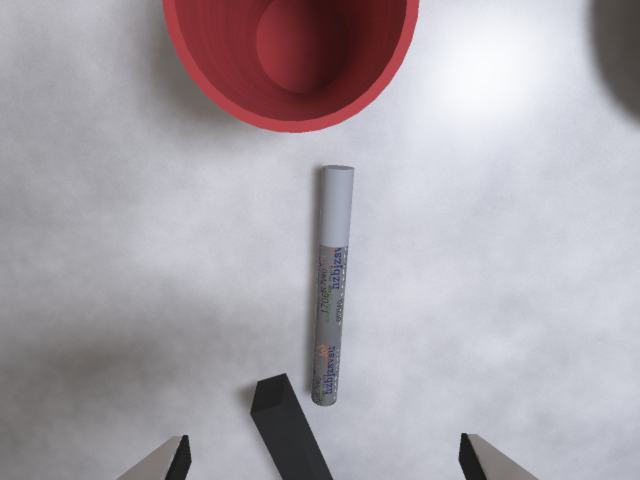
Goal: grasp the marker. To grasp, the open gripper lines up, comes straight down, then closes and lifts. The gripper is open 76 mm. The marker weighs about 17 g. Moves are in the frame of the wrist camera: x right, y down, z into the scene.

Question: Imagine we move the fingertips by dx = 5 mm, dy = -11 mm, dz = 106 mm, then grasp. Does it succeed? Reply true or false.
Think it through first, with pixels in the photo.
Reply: Open fingertips: (261, 328) and (400, 327)
Their height above the table: 19 mm
Way in: clear.
Between the pads: nothing. They close 3 mm short of it.
Answer: false

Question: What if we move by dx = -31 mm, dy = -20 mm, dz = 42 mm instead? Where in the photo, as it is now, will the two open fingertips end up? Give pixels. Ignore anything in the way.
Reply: (145, 340) and (341, 338)
